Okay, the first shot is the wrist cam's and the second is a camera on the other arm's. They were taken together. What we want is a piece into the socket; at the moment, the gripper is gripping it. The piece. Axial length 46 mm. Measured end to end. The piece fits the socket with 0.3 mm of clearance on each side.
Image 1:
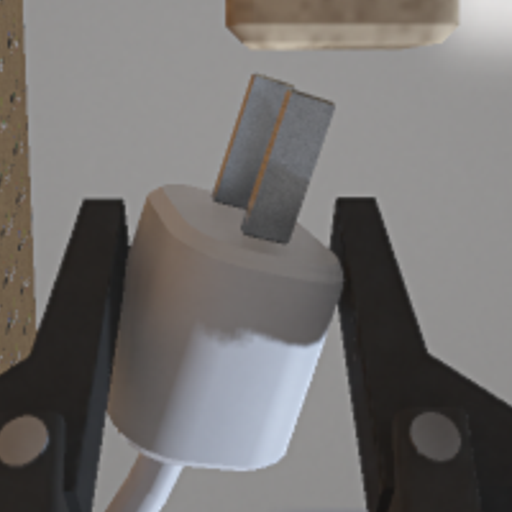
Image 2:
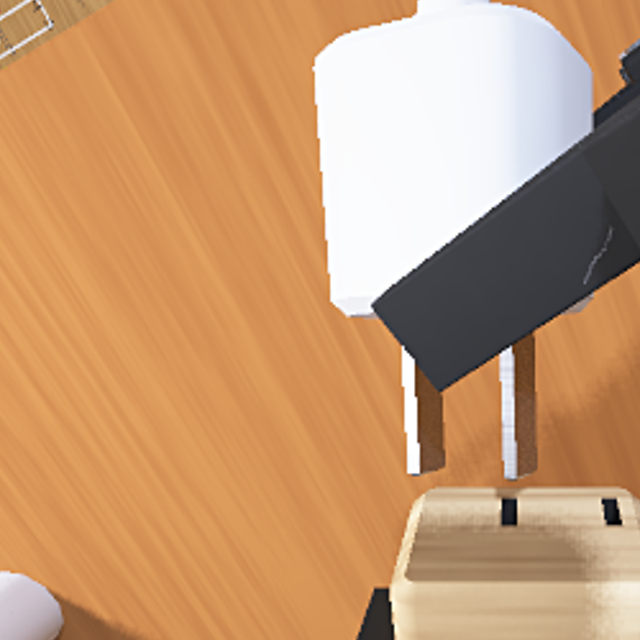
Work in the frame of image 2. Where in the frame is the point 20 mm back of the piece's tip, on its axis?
[466, 303]
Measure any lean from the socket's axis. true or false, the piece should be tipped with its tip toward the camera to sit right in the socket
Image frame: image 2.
false
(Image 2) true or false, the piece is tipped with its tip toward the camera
true
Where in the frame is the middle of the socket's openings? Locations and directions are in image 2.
[560, 512]
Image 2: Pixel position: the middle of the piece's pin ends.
[473, 474]
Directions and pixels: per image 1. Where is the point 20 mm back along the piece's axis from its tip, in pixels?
[244, 229]
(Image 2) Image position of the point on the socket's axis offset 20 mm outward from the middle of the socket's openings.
[564, 355]
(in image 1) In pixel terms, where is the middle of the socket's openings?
[298, 45]
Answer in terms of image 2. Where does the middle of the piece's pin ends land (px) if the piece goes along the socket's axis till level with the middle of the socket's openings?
[474, 510]
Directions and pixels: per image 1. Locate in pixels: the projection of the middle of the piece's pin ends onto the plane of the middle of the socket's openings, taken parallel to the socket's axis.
[292, 48]
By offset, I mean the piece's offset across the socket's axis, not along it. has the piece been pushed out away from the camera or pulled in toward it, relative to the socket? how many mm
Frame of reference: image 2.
pushed out away from the camera, 0.6 mm
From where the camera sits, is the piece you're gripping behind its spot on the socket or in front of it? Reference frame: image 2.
Behind
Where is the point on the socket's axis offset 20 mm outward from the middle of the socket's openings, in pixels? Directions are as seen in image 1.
[297, 217]
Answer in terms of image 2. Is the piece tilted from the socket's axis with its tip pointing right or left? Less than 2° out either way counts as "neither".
neither
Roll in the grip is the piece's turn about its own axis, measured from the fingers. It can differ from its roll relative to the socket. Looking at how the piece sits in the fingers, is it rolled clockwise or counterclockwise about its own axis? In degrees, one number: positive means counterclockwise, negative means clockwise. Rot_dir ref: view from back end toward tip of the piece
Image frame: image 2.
-19
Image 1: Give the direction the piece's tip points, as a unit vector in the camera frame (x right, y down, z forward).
[0.32, -0.95, -0.06]
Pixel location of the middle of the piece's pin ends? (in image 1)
[292, 86]
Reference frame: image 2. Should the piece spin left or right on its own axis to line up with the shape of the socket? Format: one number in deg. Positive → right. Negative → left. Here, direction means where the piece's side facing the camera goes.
23
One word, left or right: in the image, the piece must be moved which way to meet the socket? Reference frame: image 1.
right
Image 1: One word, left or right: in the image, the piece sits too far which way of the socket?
left
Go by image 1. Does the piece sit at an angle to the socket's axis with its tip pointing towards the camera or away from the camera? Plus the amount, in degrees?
1° towards
